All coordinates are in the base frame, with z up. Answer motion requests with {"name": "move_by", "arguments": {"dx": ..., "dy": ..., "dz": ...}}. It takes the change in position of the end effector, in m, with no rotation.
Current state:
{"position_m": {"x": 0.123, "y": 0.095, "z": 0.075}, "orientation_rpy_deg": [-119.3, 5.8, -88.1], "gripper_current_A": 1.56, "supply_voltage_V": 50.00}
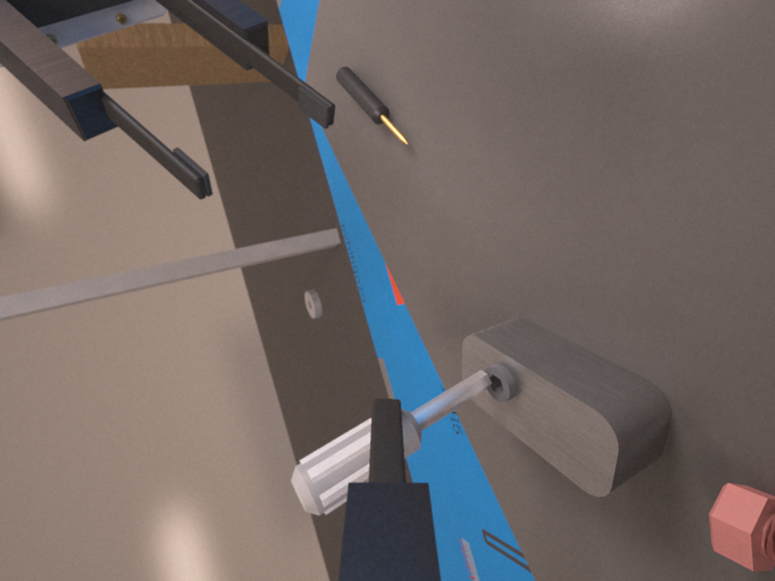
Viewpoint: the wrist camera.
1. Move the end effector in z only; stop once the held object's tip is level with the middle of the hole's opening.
{"name": "move_by", "arguments": {"dx": 0.000, "dy": 0.000, "dz": -0.001}}
